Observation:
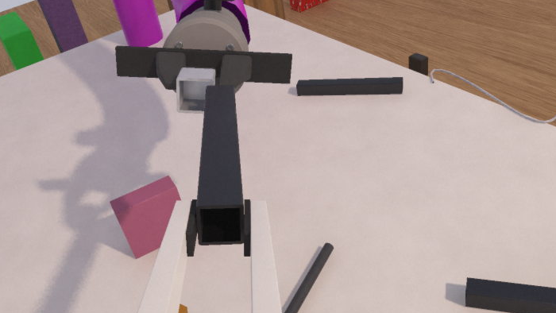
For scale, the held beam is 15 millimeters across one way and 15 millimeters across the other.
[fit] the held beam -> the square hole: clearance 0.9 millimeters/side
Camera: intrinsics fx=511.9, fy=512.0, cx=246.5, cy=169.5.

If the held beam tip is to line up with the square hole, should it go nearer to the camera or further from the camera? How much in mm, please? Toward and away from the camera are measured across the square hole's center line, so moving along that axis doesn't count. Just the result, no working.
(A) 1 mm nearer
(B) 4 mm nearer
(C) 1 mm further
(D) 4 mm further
D
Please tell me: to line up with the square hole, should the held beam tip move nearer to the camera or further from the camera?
further
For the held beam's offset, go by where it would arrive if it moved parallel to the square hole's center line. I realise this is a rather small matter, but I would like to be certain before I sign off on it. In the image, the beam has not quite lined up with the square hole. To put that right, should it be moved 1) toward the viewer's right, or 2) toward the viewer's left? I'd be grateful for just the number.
2
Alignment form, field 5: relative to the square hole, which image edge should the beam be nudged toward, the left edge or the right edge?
Left edge
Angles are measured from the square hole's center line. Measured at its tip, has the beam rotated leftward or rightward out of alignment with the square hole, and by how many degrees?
Leftward, 3°
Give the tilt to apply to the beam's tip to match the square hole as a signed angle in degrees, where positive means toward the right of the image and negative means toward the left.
+3°
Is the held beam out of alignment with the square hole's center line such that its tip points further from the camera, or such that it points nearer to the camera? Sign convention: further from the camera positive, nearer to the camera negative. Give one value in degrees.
0
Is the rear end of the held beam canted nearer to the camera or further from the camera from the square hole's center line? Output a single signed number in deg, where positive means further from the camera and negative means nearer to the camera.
0
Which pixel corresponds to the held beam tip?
(220, 98)
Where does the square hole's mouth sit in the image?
(194, 96)
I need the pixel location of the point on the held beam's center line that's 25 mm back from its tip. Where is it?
(220, 115)
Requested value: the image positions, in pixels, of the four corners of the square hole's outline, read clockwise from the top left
(179, 80), (210, 81), (209, 111), (179, 110)
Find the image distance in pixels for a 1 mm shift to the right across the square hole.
1.8
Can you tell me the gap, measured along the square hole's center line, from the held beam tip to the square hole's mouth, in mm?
6 mm
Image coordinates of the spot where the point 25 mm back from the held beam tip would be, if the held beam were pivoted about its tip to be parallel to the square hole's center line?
(218, 114)
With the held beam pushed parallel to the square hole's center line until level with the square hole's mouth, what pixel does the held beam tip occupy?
(221, 95)
